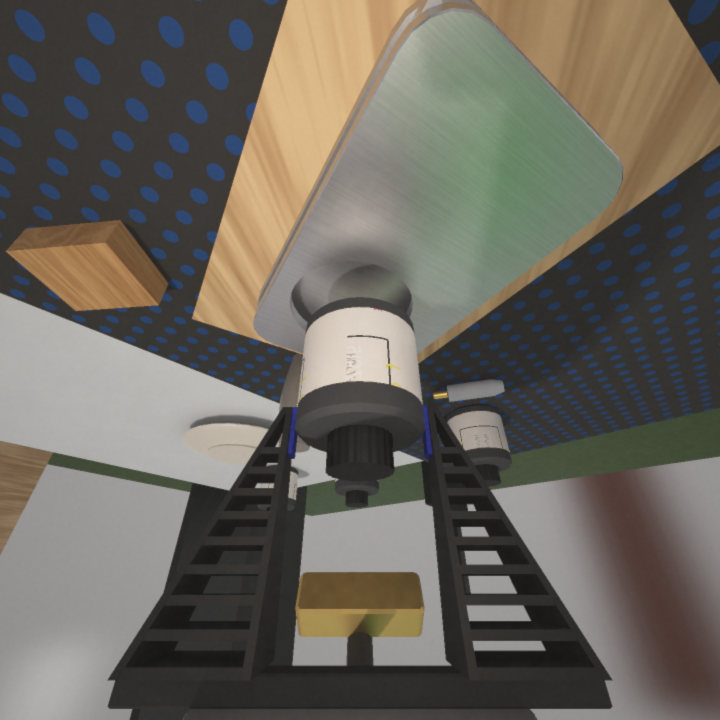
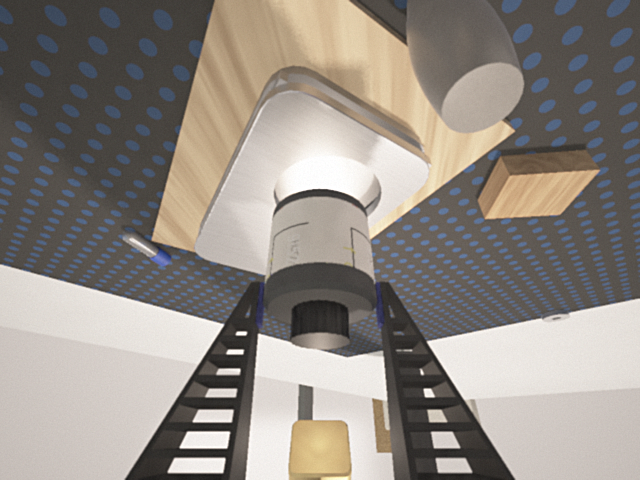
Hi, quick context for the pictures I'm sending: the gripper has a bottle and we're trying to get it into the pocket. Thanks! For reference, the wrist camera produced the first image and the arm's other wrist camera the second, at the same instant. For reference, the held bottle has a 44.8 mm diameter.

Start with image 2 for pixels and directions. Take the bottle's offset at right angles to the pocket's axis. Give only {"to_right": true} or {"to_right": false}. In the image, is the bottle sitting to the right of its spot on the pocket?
{"to_right": false}
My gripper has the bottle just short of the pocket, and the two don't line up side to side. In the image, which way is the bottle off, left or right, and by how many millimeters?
Left, 4 mm
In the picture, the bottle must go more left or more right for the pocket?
More right
